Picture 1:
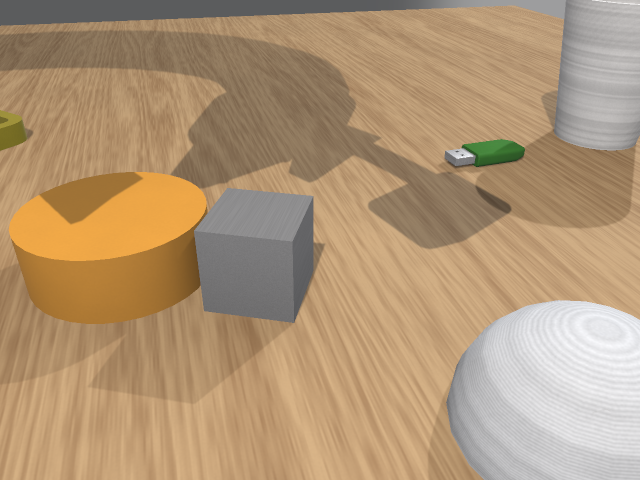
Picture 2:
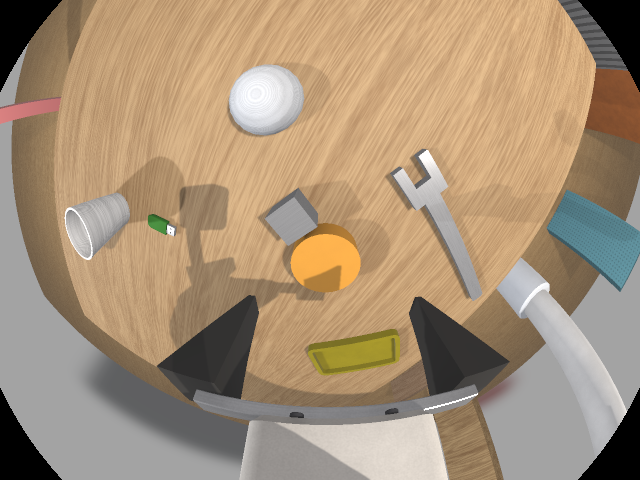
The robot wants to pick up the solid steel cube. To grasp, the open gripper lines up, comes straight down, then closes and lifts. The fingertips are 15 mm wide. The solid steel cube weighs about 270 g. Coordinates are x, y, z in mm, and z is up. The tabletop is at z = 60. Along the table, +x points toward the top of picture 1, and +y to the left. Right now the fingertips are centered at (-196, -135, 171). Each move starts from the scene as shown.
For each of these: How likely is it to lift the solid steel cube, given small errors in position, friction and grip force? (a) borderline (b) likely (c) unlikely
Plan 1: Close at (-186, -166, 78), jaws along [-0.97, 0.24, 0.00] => b
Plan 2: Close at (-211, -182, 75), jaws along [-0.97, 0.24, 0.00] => b
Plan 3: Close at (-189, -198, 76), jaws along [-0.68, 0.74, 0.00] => c
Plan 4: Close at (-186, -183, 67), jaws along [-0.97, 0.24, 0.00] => b
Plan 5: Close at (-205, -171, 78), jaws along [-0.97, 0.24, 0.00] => b
